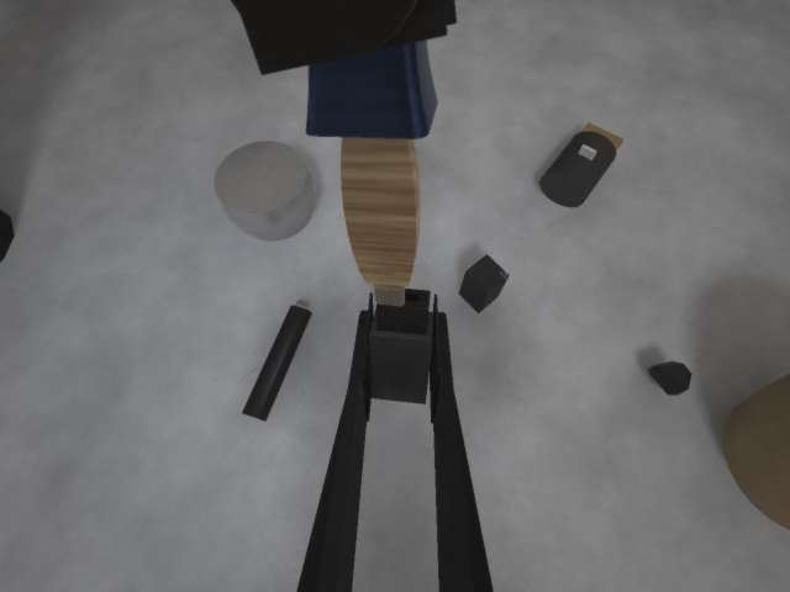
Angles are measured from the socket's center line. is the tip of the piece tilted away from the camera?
yes
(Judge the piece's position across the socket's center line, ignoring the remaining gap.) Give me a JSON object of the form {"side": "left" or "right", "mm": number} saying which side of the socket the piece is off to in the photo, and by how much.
{"side": "left", "mm": 3}
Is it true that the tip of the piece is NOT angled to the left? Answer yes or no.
yes
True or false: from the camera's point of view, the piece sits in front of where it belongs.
True
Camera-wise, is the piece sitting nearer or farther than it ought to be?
nearer
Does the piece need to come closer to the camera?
No.
